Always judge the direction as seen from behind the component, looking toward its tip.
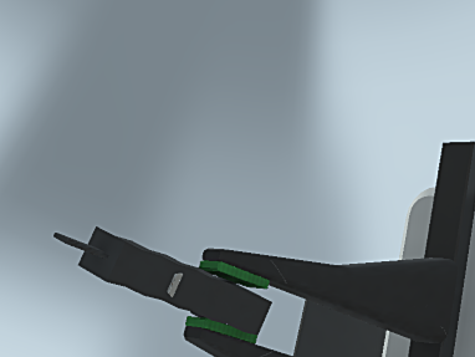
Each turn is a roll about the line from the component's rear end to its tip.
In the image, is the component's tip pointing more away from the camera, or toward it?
toward
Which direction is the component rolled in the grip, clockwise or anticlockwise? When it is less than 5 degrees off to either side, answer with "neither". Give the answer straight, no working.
anticlockwise
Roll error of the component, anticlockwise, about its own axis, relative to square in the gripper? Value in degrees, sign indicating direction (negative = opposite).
15
